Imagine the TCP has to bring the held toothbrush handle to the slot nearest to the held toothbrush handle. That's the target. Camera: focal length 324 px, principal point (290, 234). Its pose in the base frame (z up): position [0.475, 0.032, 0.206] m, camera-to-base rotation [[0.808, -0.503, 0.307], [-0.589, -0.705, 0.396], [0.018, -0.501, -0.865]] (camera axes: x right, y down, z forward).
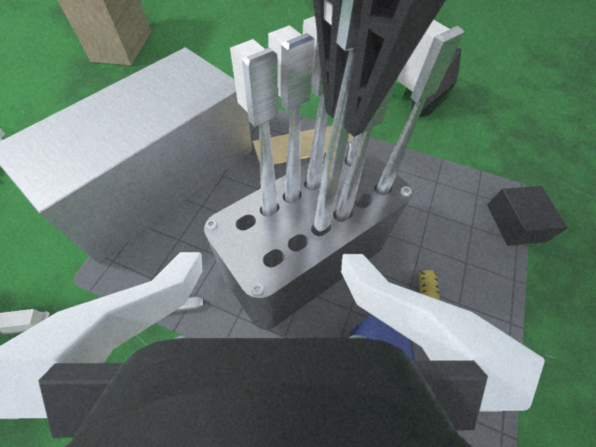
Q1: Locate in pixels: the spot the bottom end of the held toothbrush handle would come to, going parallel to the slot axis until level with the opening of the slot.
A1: (321, 229)

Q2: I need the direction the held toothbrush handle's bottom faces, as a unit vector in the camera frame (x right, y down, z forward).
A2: [-0.02, 0.50, 0.87]

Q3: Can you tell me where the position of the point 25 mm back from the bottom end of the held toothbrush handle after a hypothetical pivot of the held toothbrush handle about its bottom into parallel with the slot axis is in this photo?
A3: (327, 199)

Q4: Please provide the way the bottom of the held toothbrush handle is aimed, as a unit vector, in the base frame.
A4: [0.00, 0.00, -1.00]

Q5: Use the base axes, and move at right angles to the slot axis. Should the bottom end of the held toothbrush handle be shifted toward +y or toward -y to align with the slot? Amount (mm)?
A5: 0.8 mm +y

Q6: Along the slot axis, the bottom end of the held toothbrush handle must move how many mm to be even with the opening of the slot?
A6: 1.6 mm

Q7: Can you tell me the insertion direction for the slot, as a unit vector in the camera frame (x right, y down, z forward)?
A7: [-0.02, 0.50, 0.87]

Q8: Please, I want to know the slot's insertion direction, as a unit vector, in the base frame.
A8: [0.00, 0.00, -1.00]

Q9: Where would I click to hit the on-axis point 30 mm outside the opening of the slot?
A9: (327, 193)

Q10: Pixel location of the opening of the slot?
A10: (321, 227)

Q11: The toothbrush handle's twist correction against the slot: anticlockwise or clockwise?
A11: The twist correction is anticlockwise.

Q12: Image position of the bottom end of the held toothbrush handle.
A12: (321, 227)

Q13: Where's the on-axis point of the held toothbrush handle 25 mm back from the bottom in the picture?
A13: (327, 199)

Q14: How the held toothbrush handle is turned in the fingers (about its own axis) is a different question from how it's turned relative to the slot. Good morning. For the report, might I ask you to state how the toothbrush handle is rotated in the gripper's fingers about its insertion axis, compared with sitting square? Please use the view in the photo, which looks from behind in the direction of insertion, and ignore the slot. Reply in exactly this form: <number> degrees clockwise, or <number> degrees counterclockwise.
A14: 7 degrees clockwise

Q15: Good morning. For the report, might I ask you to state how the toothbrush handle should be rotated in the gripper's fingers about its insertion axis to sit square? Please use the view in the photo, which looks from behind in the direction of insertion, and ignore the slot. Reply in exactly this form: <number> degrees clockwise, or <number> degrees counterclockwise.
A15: 7 degrees counterclockwise

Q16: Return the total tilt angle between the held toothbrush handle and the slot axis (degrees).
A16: 0
